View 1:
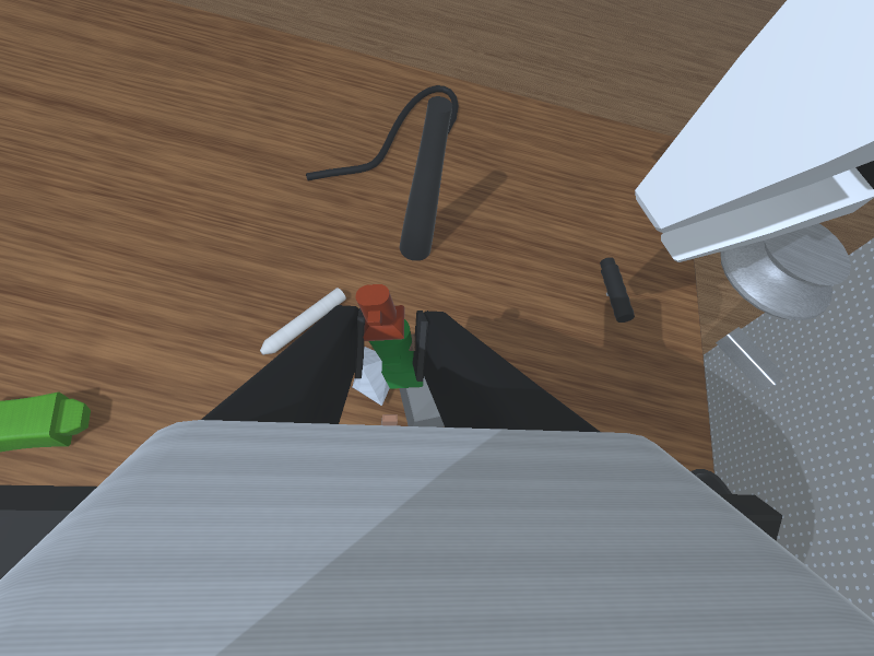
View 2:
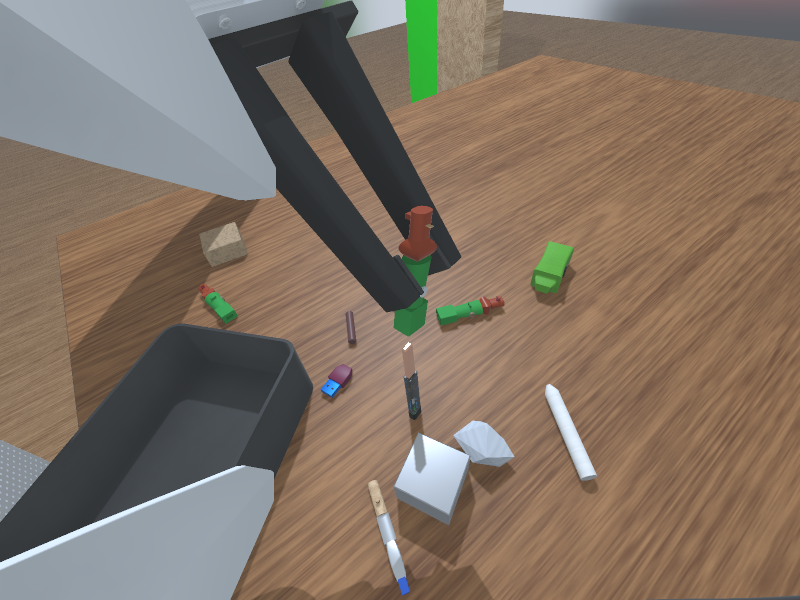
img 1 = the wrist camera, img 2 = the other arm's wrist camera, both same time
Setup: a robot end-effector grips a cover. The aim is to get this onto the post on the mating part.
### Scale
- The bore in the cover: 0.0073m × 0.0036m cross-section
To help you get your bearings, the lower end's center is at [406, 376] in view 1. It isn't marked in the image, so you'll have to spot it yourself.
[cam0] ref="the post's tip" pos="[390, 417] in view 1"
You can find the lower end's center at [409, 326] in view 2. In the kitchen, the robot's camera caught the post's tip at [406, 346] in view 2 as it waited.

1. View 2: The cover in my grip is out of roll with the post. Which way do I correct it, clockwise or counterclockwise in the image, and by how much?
Counterclockwise, by 3°.
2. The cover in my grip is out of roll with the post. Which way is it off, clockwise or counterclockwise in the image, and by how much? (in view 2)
Clockwise, by 3°.
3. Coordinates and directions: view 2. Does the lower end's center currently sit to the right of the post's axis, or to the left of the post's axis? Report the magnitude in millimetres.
3 mm right
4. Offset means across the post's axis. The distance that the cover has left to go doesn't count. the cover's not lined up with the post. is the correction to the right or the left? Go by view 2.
to the left
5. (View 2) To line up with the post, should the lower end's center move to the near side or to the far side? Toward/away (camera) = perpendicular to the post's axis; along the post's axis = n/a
far side
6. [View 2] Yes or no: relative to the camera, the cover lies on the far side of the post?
No
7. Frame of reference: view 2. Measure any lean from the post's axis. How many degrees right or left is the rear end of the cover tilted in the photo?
10° right.
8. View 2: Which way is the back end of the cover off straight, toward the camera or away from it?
Away from the camera, by 11°.
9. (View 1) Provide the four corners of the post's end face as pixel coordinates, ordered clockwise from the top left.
[383, 414], [396, 414], [396, 419], [383, 420]
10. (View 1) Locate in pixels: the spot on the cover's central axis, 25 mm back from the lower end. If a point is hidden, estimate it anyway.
[395, 350]
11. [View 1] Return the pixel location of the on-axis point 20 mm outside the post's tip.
[393, 402]
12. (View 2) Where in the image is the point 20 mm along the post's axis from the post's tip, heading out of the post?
[404, 325]
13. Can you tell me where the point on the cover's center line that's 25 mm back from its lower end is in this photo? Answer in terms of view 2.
[413, 287]
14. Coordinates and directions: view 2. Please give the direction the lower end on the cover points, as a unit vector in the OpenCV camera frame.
[-0.07, 0.81, 0.58]
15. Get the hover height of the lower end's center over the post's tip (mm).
30
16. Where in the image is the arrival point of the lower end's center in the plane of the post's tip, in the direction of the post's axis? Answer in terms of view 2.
[412, 357]
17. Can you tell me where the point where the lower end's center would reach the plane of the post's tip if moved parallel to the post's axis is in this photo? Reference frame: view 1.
[400, 401]
